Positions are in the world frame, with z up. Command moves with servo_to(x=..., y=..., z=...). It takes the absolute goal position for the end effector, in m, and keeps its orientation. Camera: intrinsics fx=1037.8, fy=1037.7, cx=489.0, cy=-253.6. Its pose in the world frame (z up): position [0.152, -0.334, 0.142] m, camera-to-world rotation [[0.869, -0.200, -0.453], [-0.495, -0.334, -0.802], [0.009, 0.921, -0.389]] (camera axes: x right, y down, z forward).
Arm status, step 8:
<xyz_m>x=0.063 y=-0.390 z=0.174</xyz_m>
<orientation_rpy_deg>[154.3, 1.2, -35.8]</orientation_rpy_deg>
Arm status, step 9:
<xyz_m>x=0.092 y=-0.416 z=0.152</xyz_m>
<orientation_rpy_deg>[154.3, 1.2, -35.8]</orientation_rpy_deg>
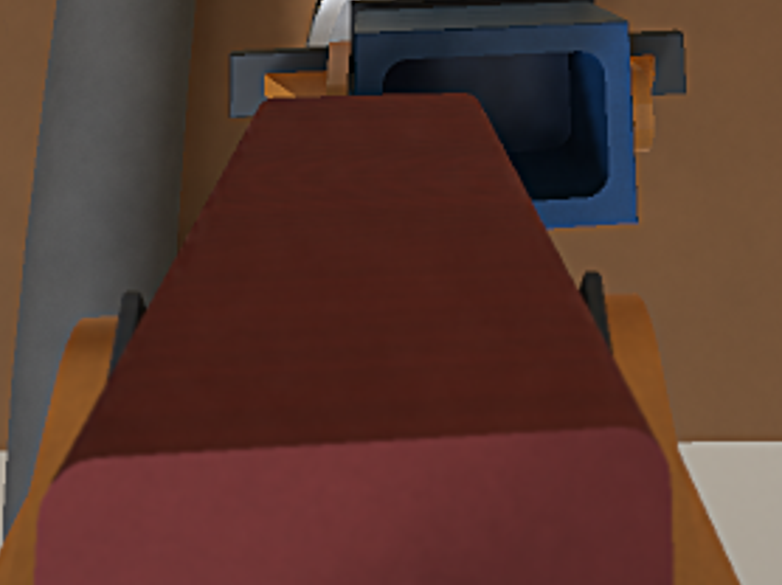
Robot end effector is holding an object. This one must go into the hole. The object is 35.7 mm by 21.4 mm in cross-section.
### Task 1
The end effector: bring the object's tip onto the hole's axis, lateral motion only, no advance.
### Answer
servo_to(x=0.110, y=-0.428, z=0.149)
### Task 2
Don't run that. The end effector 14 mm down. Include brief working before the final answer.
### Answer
Now at x=0.092 y=-0.416 z=0.152
Move by x=0.000 y=0.000 z=-0.014
x: 0.092 + 0.000 = 0.092
y: -0.416 + 0.000 = -0.416
z: 0.152 - 0.014 = 0.138
=> servo_to(x=0.092, y=-0.416, z=0.138)
